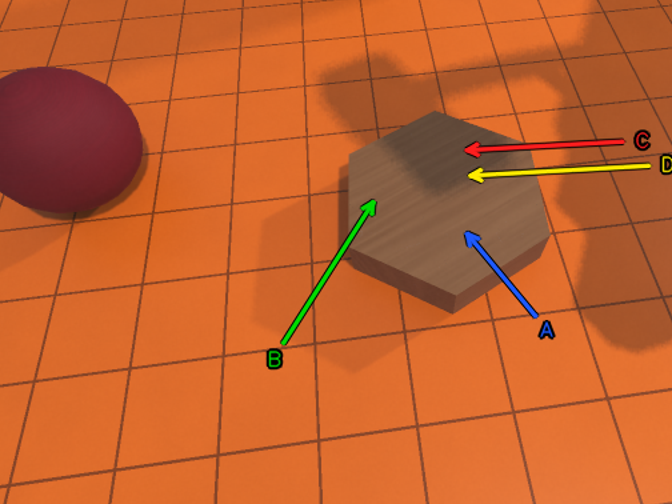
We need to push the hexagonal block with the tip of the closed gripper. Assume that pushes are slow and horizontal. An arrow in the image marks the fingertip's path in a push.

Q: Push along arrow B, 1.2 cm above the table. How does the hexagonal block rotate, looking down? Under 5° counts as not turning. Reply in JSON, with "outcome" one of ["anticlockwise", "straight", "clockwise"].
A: {"outcome": "clockwise"}
